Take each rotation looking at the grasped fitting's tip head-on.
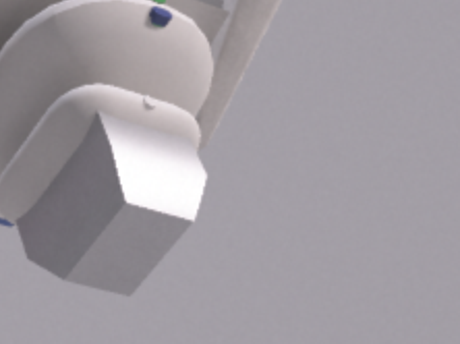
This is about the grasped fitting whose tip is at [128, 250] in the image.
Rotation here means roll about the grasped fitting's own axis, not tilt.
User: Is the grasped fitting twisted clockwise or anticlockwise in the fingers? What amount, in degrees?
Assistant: 8 deg clockwise
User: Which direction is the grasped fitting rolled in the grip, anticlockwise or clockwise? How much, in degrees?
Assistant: 8 deg clockwise
